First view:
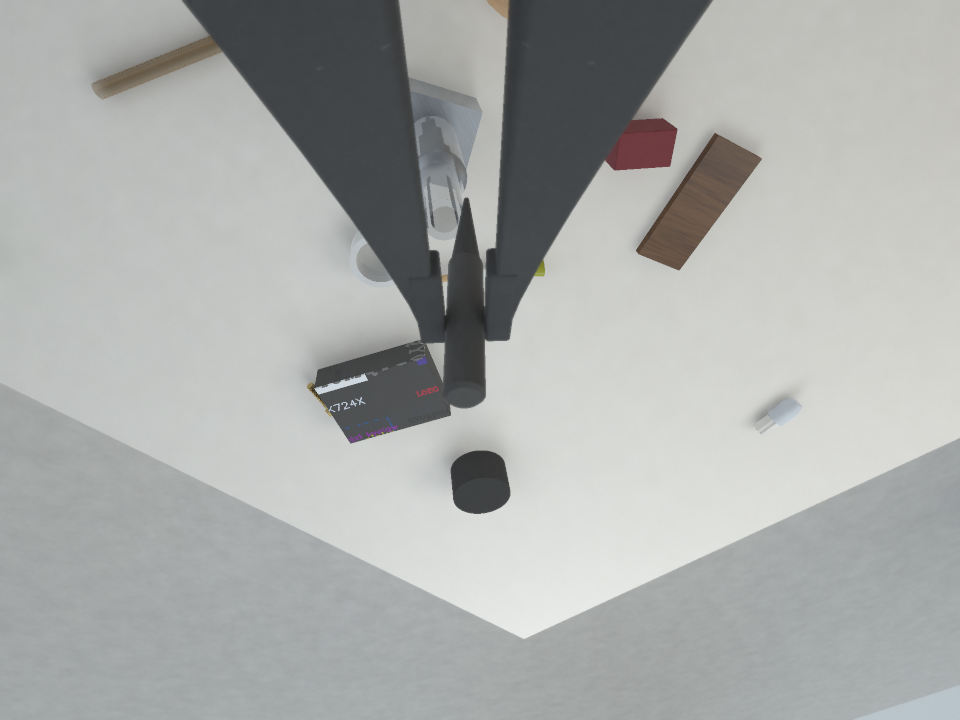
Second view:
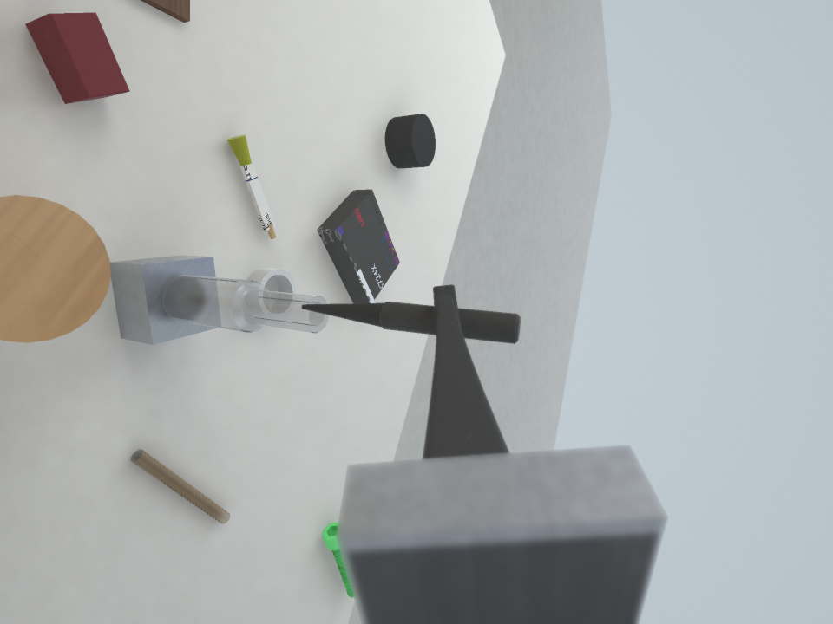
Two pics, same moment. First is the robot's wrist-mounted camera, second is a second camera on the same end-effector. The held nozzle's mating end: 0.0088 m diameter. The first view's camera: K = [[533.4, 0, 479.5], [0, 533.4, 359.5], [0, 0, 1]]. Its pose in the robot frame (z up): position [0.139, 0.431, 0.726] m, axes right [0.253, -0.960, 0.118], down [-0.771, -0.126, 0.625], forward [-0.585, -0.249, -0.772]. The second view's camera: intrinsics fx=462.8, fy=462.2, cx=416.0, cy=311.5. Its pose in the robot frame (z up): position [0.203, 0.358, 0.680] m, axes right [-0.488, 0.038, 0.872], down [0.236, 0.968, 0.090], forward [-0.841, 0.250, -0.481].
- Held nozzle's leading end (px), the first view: [466, 199]
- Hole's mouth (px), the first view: [444, 219]
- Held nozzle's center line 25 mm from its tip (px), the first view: [465, 247]
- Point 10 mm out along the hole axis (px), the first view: [446, 232]
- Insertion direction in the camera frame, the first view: [-0.12, -0.62, 0.77]
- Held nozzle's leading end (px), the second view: [302, 306]
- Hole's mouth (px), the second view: [317, 314]
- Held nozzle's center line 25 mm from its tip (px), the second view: [363, 313]
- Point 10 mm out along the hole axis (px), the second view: [336, 316]
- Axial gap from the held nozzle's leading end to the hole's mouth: 1.2 mm
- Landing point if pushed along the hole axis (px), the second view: [300, 306]
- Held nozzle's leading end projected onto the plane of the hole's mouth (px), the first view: [466, 198]
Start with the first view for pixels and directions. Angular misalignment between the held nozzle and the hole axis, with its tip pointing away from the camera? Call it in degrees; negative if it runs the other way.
-9
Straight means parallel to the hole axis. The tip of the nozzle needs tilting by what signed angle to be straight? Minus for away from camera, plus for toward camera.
-9°
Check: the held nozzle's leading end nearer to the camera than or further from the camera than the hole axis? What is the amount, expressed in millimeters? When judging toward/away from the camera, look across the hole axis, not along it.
Nearer, 5.9 mm
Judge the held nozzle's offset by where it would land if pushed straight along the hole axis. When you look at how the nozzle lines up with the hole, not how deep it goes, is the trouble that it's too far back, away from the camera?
No
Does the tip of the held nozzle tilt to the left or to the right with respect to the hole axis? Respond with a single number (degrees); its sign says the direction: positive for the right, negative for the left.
+8
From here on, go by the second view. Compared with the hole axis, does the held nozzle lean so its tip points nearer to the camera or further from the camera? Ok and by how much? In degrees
Nearer, 12°
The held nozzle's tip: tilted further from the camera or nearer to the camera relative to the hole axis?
Nearer
